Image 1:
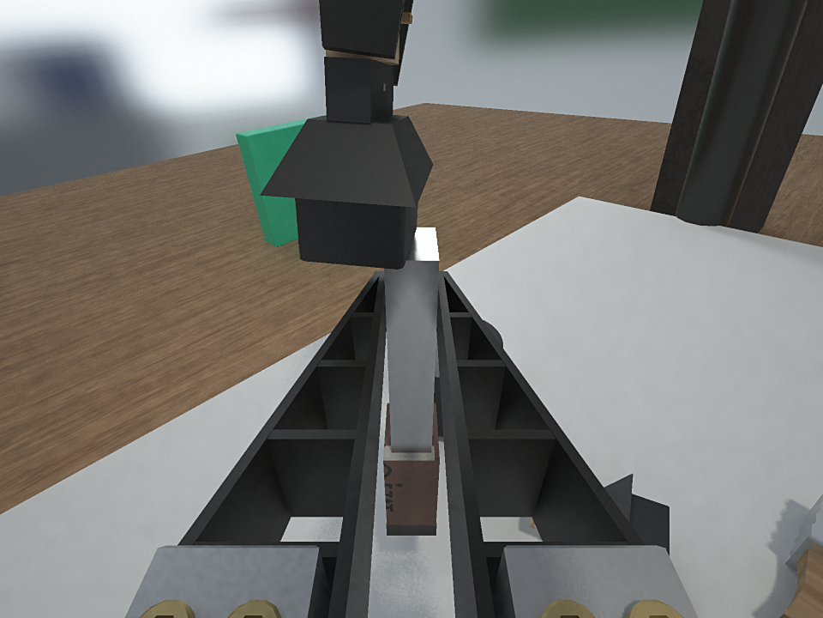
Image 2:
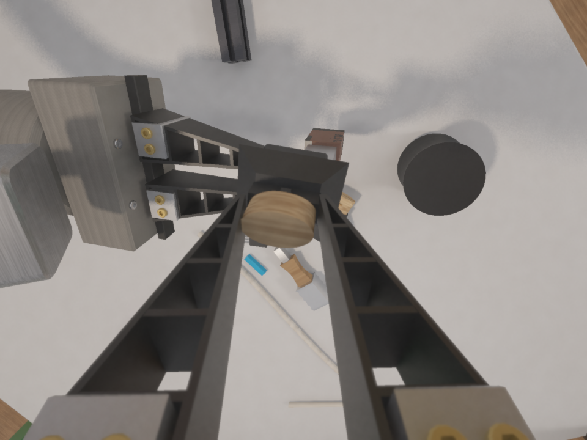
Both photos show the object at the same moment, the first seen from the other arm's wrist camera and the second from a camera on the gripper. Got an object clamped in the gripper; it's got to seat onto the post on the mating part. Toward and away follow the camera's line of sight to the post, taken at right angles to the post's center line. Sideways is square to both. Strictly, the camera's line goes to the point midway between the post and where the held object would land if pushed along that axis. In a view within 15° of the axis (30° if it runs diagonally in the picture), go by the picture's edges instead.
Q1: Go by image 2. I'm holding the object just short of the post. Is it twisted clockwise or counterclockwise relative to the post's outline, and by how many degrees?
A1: Clockwise, 6.5 degrees.
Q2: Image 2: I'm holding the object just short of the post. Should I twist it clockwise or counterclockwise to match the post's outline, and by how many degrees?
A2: Counterclockwise, 6.5 degrees.
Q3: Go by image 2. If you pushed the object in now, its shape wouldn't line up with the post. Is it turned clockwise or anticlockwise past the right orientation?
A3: It's turned clockwise past it.
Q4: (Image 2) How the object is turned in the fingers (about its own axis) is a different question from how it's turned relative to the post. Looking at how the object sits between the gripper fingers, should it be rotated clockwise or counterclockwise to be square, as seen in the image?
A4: Counterclockwise
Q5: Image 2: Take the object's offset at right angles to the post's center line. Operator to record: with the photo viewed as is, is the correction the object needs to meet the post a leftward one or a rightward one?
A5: Rightward
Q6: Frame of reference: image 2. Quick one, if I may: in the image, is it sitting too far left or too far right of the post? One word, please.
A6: left
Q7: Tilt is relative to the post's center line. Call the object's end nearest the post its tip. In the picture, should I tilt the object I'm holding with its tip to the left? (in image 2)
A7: No
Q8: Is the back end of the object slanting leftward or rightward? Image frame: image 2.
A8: It slants rightward.
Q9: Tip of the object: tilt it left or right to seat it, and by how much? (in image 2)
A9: Right by 6.1°
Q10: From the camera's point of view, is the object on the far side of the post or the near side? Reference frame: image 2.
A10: The near side
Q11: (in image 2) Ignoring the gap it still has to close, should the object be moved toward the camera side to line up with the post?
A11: No
